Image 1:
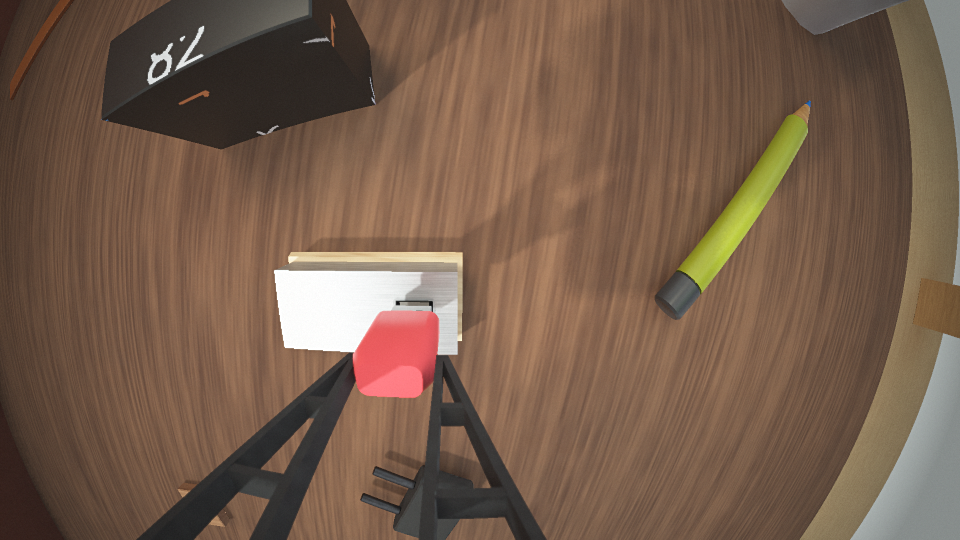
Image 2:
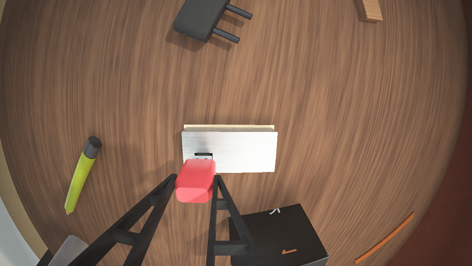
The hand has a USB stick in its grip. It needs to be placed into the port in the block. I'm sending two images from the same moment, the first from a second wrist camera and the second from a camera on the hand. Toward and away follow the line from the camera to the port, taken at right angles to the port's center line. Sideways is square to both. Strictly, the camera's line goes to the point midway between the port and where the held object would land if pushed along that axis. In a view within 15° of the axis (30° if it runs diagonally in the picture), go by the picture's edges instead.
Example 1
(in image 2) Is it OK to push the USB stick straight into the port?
Yes. It's lined up and straight, so guide it straight in.
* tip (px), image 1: [412, 312]
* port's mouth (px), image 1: [414, 307]
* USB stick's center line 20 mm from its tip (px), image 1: [403, 337]
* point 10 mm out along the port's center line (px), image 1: [410, 318]
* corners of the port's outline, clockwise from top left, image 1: [395, 300], [432, 300], [433, 314], [395, 314]
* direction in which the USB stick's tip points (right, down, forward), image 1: [-0.06, -0.21, 0.98]
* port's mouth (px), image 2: [203, 156]
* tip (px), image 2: [202, 159]
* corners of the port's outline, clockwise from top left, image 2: [194, 152], [212, 153], [212, 159], [194, 159]
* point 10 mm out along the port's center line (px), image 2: [201, 162]
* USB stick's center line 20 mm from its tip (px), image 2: [198, 172]
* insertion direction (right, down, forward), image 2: [-0.06, -0.21, 0.98]
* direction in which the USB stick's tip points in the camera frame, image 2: [-0.07, -0.21, 0.97]
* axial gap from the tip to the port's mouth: 4.8 mm
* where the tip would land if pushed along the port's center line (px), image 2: [203, 156]
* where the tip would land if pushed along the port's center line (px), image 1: [414, 307]
